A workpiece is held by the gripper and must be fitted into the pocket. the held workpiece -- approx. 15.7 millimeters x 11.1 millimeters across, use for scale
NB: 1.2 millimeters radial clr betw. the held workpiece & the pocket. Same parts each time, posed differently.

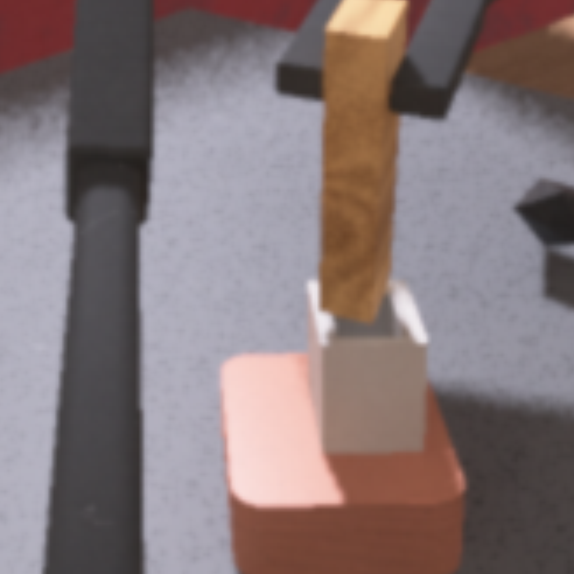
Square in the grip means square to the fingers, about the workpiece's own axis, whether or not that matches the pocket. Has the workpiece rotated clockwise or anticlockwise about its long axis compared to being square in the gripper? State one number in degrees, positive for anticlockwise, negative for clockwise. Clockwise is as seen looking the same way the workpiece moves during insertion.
0
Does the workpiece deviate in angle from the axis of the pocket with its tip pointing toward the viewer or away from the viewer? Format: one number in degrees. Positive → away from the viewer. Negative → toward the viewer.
10
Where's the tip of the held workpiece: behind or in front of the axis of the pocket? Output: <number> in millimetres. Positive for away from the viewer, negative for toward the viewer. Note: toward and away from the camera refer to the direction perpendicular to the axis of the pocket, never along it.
-0.8
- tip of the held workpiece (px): [354, 294]
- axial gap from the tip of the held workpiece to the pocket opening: 4.1 mm

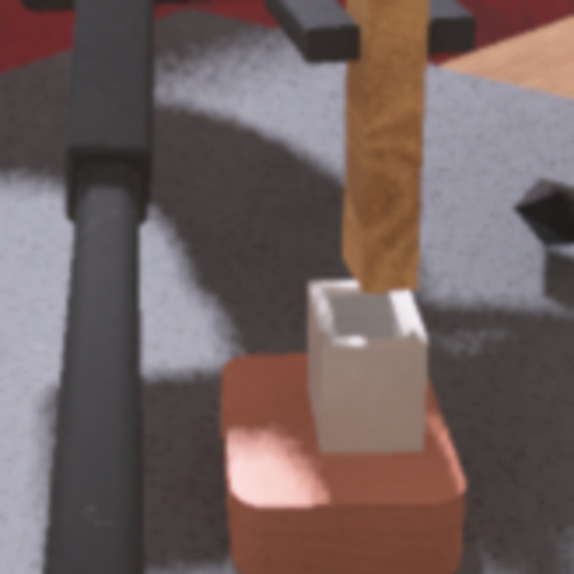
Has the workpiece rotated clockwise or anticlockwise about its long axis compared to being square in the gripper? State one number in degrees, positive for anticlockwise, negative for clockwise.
-1
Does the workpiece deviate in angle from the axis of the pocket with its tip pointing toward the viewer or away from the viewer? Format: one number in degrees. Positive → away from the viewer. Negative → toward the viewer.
0
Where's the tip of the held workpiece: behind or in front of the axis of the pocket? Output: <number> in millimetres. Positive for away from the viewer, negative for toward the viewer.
-3.7
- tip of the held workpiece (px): [379, 273]
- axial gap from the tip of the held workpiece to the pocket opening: 11.0 mm

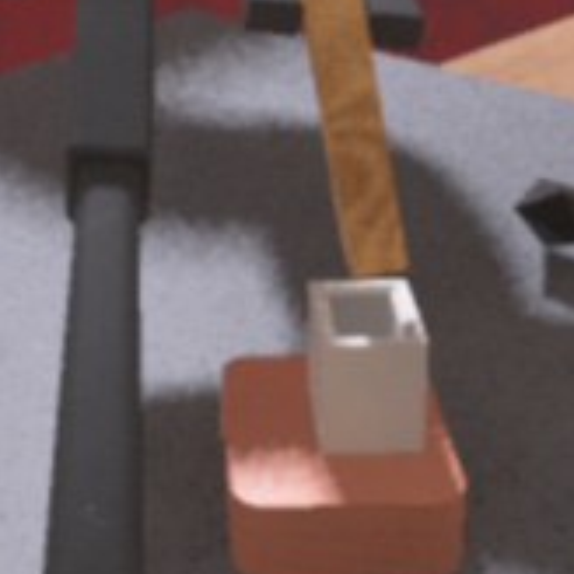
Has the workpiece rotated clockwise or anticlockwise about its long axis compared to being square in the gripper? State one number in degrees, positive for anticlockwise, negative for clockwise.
-2
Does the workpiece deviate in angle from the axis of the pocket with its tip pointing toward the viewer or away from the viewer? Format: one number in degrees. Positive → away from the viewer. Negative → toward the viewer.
-4
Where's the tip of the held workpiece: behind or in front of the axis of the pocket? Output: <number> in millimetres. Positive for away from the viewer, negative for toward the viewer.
1.1
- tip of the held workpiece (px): [374, 258]
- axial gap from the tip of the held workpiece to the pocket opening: 11.8 mm

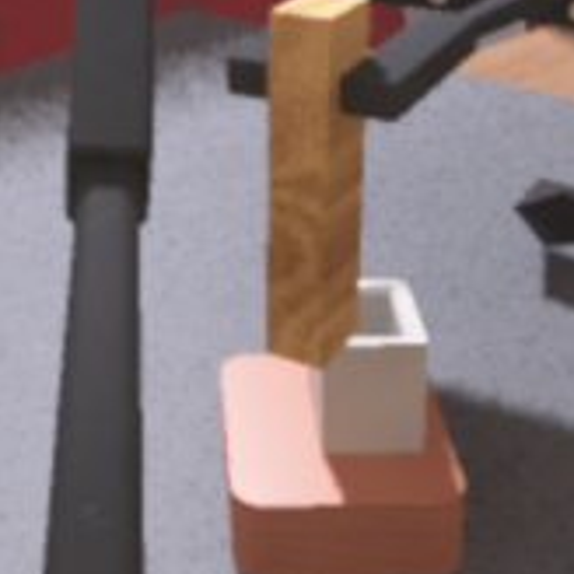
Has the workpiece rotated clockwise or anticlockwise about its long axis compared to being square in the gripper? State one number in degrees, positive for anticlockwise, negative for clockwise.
0
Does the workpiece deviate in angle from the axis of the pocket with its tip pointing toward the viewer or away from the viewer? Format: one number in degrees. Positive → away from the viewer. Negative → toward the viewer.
-2
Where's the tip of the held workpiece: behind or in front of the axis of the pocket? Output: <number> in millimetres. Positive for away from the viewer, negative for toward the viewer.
-29.8
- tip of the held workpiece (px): [312, 343]
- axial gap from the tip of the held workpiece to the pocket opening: 10.1 mm
